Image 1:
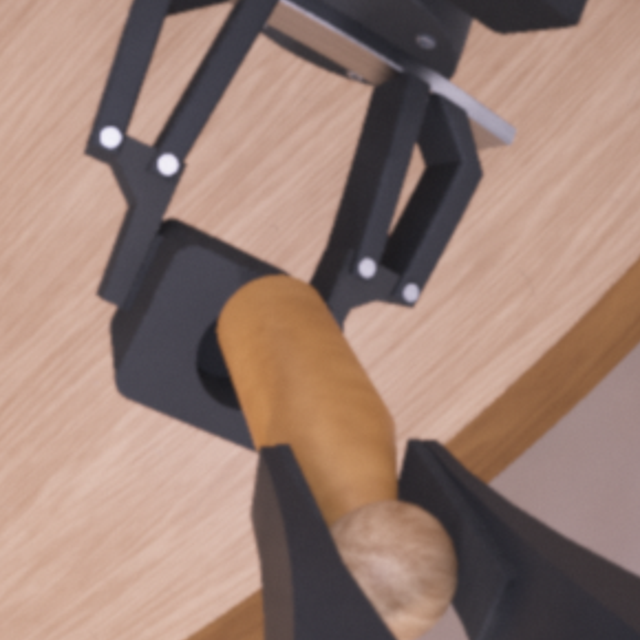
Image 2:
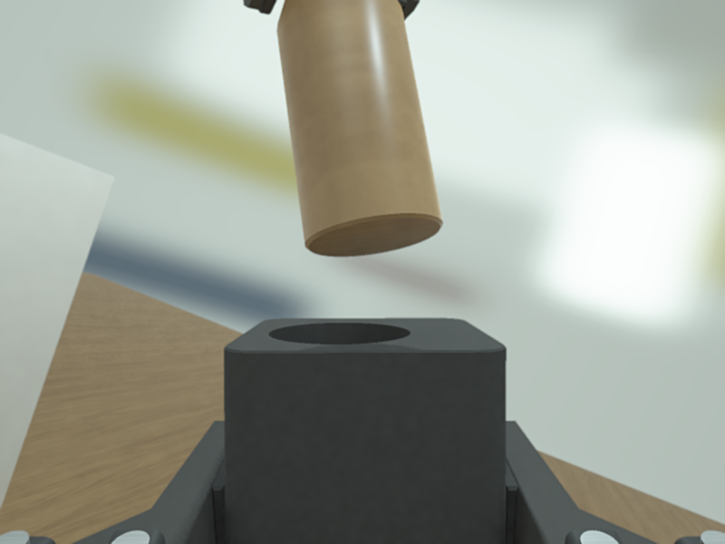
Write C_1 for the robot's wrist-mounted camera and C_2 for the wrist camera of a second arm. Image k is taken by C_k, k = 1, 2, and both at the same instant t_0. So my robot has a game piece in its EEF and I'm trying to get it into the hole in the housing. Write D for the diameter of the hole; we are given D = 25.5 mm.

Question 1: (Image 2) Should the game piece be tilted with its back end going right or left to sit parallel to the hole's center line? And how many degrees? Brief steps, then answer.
Leading end at [374, 239]
30 mm back along its center line: [347, 69]
If it were straight, that would be at [374, 46]
The difference has a component of 26.9 px left
At about 6.16 px/mm, that's 26.9 / 6.16 = 4.4 mm
Its back end leans asin(4.4 / 30) = 8° that way, so its leading end points right
Answer: 8° right

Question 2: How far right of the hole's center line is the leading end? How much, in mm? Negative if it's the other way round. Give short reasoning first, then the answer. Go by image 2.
Leading end at [374, 239], hole at [340, 332]
Gap along the axis ≈ 16.3 mm
Pushed straight in, it lands at [374, 343]
Its miss has a component of 34.4 px right
Scale that way ≈ 5.91 px/mm
Offset = 34.4 / 5.91 = 5.8 mm
Answer: 5.8

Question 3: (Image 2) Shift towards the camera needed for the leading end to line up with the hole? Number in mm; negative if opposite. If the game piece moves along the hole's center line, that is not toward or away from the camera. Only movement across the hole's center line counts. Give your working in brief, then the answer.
Image 2: leading end at [374, 239], hole at [340, 332]
Image 1: leading end at [271, 323], hole at [251, 358]
Let g be the gap along the axis, d the offset away from image 2's camera, and s the offset to the right in image 2
s ≈ 5.8 mm
In image 2 it looks 14.3 mm out along the axis: 0.99 g + 0.15 d = 14.3
In image 1 it looks 7.0 mm across the axis (right is positive): -0.86 d - 0.51 s = 7.0
Solving: g = 16.2 mm, d = -11.6 mm
Answer: -11.6

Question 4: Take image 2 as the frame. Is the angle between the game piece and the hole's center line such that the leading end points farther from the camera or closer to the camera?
closer

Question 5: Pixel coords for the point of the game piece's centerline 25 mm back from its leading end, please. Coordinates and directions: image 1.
[308, 401]

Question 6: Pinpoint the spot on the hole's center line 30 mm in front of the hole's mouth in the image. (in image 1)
[286, 412]

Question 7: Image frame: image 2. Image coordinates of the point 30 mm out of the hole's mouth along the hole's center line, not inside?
[339, 165]

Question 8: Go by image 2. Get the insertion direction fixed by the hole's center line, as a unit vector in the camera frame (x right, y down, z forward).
[0.00, 1.00, 0.02]

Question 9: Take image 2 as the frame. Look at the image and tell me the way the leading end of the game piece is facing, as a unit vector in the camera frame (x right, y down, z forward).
[0.15, 0.97, -0.20]

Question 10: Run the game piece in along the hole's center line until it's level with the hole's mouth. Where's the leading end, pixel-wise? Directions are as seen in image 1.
[253, 302]
